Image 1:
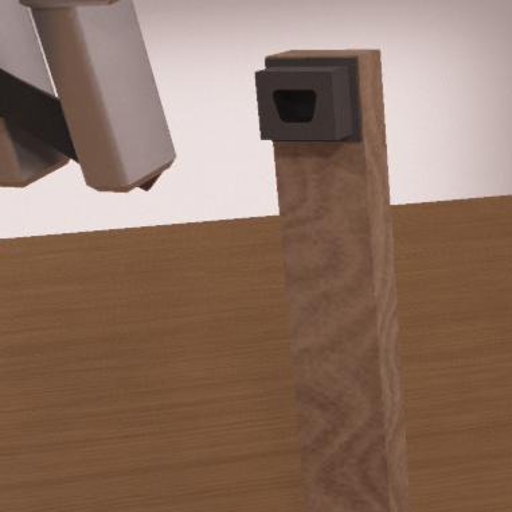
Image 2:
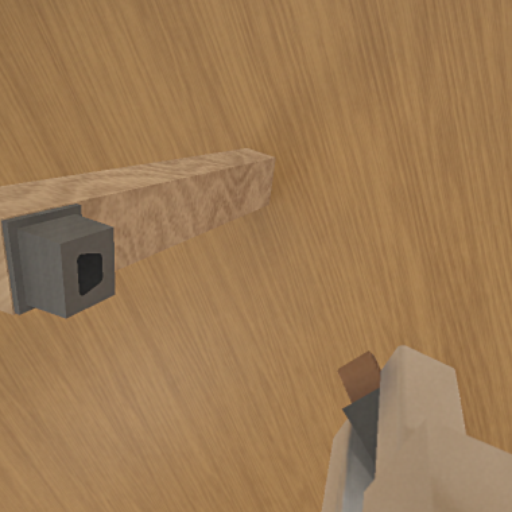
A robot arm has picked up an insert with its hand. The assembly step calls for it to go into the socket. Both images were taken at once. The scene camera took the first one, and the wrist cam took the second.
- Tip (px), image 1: (149, 173)
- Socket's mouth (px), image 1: (295, 106)
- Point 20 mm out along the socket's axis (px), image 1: (260, 117)
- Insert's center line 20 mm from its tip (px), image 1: (63, 126)
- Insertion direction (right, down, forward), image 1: [0.25, -0.32, 0.92]
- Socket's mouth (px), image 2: (90, 271)
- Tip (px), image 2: (357, 361)
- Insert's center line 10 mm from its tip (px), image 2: (374, 396)
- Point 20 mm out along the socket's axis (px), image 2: (164, 297)
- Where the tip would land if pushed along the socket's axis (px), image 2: (102, 272)
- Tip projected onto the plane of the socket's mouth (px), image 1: (290, 122)

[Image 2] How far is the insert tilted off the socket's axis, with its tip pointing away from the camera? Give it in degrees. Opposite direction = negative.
17

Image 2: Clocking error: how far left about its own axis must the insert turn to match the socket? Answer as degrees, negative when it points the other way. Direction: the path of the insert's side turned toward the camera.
21

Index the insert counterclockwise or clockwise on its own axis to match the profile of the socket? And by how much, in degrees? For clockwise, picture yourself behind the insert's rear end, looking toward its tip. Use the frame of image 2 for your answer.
21 degrees counterclockwise

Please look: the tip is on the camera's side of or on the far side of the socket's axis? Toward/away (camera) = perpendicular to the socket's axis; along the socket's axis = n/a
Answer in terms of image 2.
Far side

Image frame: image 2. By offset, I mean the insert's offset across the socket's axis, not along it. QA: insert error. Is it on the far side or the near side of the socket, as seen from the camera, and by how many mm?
Far side, 4.3 mm

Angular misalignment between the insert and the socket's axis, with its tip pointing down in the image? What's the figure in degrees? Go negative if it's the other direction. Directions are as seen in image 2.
-44

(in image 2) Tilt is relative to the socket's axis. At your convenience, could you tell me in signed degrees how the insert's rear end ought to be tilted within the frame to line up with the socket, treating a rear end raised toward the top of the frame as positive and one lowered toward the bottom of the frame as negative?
+44°

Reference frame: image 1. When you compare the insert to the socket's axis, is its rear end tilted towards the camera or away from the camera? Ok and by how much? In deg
22 degrees away

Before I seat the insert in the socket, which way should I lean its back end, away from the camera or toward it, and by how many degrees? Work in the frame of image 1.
Toward the camera, by 22 degrees.

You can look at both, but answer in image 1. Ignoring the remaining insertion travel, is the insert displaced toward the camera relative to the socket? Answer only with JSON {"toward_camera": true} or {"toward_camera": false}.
{"toward_camera": false}

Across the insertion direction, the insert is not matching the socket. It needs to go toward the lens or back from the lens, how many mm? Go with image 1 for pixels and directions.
Toward the lens, 2.8 mm.
